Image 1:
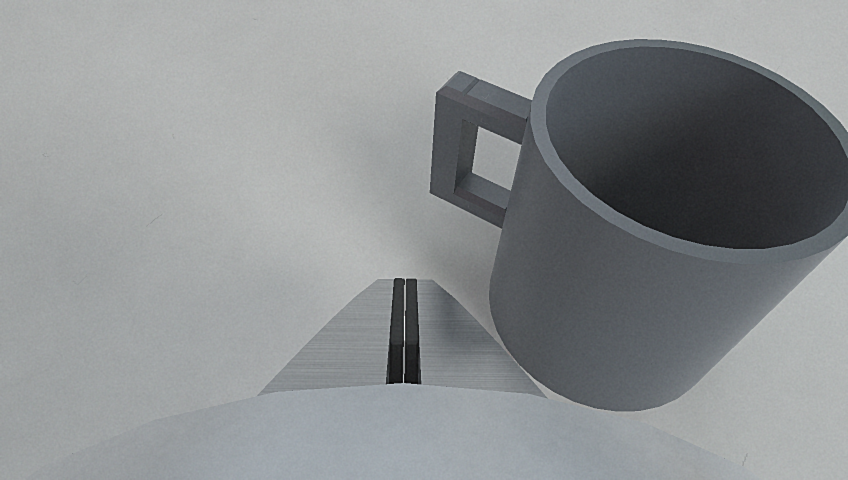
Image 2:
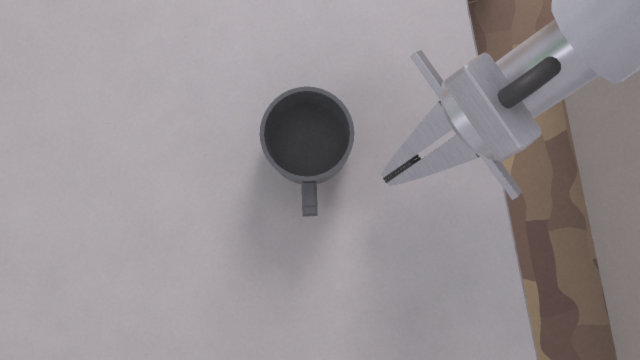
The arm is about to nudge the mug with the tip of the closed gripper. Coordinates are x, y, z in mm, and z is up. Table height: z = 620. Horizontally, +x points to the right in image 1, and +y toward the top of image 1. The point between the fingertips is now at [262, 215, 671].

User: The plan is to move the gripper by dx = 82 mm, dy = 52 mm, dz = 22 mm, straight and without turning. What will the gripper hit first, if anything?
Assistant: The mug
